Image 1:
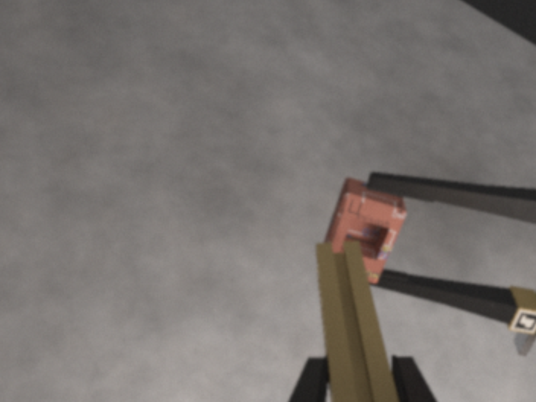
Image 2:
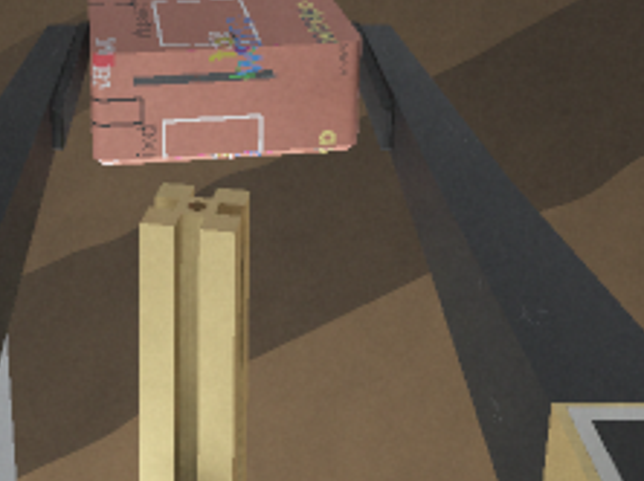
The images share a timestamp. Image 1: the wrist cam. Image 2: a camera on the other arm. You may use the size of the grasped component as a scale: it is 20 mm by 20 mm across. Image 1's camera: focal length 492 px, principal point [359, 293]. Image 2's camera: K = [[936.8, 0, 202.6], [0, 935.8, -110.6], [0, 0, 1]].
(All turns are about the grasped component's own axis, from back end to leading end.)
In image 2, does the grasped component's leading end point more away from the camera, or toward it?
Toward
